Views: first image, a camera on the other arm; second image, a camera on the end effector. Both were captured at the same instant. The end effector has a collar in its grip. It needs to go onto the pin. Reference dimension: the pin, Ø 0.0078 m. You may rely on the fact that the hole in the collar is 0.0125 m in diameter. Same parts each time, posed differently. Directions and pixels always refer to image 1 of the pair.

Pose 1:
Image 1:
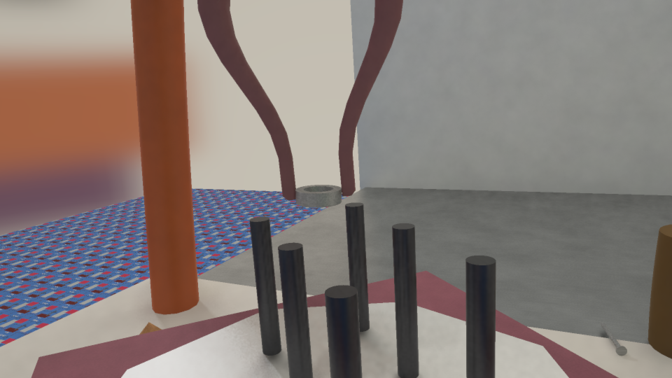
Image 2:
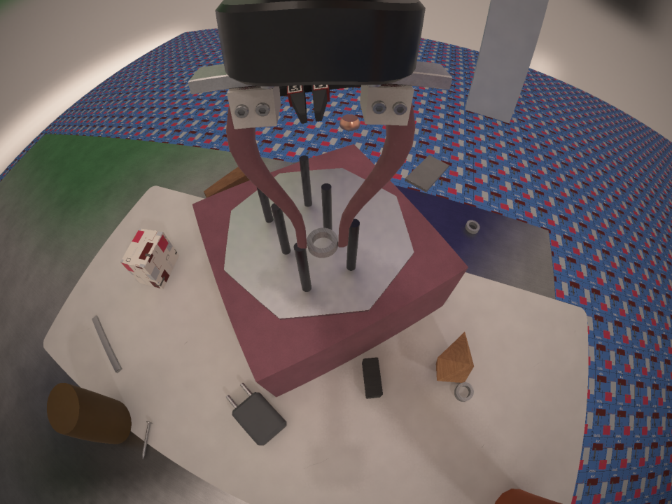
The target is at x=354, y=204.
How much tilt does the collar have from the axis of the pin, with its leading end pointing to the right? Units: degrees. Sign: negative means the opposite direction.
-2

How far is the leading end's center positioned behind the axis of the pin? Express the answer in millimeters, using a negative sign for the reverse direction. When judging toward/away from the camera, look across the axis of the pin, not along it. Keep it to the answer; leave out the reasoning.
2.0

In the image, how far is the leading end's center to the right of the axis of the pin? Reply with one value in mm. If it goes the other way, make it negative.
-14.8
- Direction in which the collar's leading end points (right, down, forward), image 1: [0.02, 0.98, 0.20]

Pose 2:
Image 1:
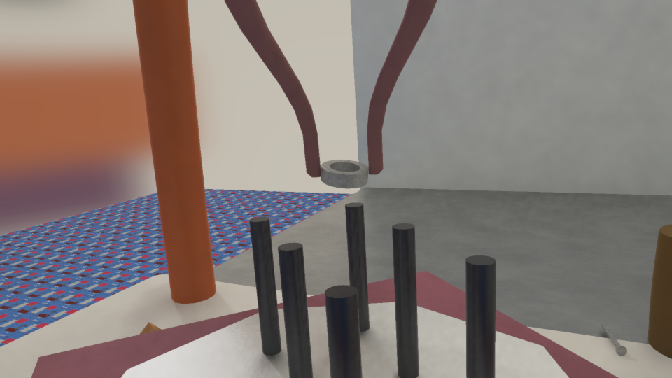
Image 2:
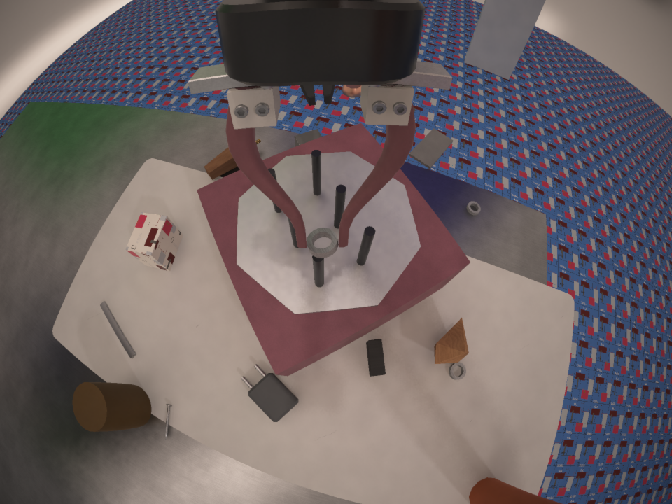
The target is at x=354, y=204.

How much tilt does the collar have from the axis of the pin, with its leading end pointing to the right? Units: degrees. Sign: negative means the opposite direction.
-7

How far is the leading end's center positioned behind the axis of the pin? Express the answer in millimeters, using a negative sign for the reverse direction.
-2.9

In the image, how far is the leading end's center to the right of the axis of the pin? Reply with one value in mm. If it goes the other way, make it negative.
-3.6
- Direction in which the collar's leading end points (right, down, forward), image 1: [-0.06, 0.93, 0.36]

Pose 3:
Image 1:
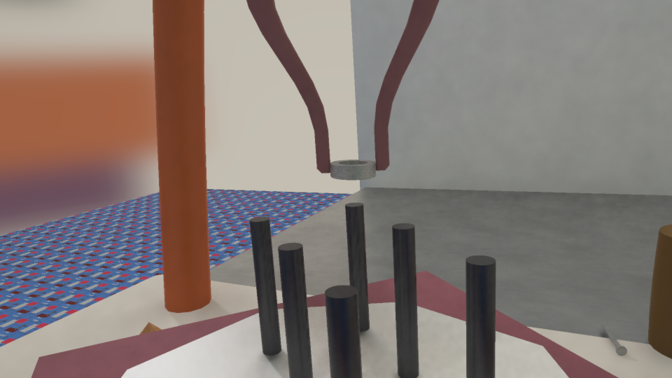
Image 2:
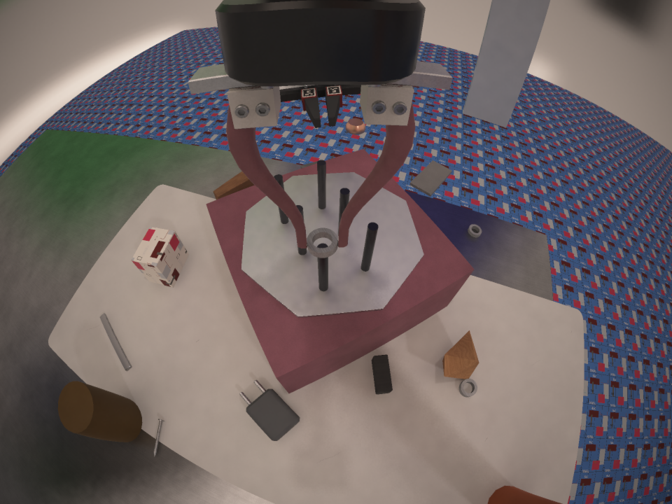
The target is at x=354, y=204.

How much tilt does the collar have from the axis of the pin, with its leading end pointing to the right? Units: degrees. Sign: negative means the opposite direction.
-2

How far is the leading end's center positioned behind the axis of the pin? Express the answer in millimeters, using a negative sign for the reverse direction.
6.0

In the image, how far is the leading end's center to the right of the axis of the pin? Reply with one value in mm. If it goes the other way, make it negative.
0.2
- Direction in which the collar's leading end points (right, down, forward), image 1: [0.02, 0.98, 0.21]

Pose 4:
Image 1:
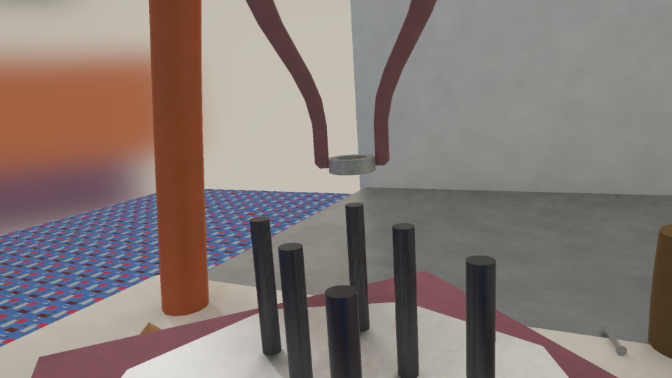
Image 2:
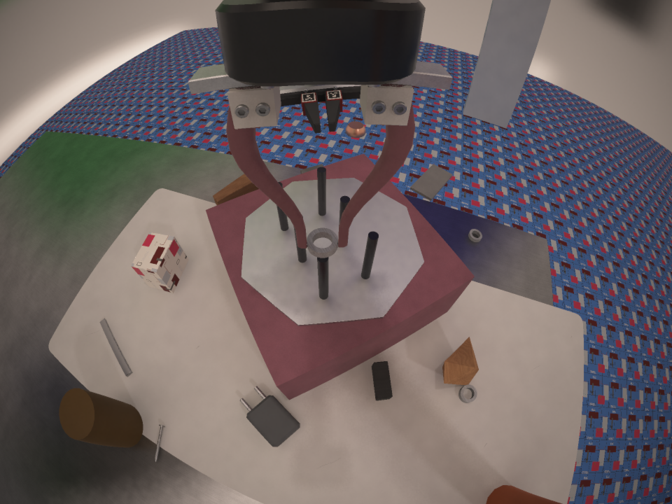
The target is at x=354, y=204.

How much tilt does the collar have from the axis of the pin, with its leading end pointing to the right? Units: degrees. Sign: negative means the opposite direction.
0

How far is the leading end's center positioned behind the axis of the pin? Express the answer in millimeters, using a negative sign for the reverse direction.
0.0

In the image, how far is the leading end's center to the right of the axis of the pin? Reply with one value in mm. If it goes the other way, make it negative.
0.0
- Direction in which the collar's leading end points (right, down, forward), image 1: [0.06, 0.98, 0.20]

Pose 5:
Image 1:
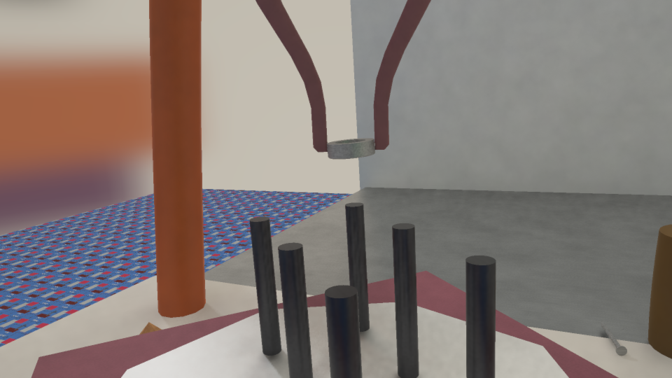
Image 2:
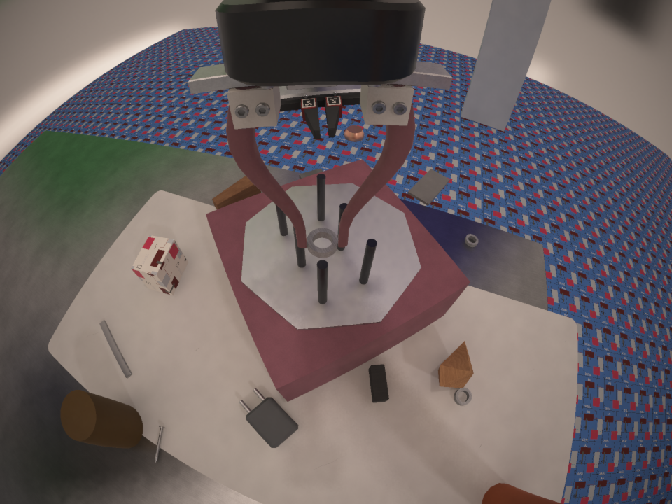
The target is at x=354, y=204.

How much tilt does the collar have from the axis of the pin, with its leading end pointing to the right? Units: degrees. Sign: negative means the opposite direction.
2

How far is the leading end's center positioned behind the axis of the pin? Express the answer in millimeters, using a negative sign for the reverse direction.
-1.0

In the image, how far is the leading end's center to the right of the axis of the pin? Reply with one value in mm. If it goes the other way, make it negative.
0.0
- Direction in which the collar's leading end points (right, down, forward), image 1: [0.10, 0.97, 0.20]
